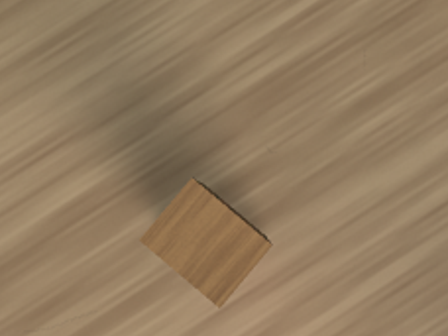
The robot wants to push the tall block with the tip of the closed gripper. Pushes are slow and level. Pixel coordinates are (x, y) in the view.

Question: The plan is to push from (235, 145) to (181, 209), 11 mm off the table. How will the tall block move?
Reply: It slides, and turns counterclockwise by about 40° (seen from above).
